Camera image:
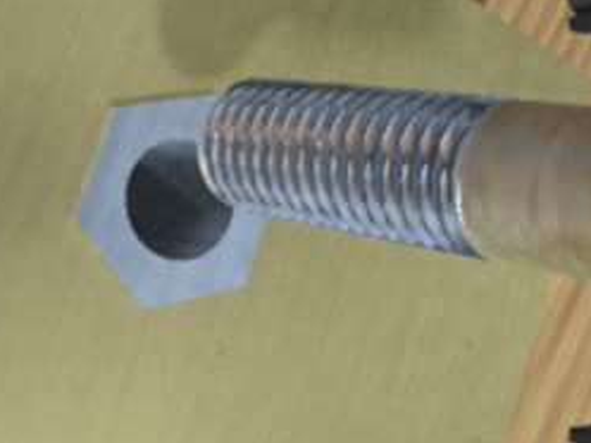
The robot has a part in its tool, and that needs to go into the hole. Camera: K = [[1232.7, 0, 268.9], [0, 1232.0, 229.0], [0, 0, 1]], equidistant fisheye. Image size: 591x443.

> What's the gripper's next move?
Swing the part's rear end 9° toward the top of the picture and 7° nearer to the camera, pivoting on its tip. Shift the part 4.0 mm toward the bottom of the picture and 3.4 mm further from the camera. Then push it straight in.
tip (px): (248,143)
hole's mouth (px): (180,199)
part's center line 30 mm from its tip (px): (572,190)
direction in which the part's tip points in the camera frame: [-0.62, -0.14, 0.77]
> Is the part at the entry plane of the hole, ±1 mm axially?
no
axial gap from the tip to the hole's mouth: 18.3 mm
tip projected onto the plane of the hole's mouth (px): (142,156)
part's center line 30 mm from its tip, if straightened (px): (530,111)
